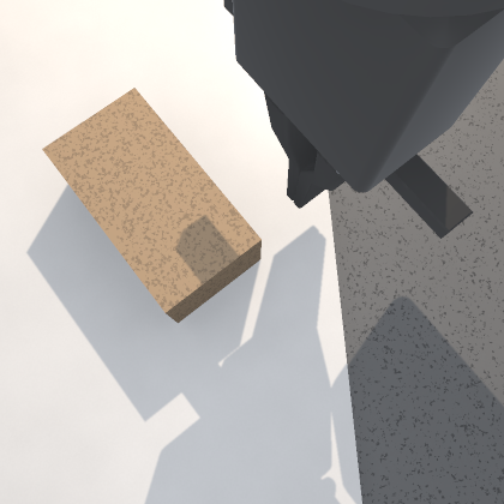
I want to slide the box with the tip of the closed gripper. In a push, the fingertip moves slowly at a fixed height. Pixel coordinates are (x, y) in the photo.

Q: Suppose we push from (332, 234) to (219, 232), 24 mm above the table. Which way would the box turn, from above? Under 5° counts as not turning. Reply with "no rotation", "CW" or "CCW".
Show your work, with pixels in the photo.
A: In the photo, it goes mostly left.
The center of mass is at (156, 207). Projected to the push's height, it's at (151, 198).
The push's line passes below the center of mass.
Pushing left, below the center of mass, turns it clockwise.
Answer: CW
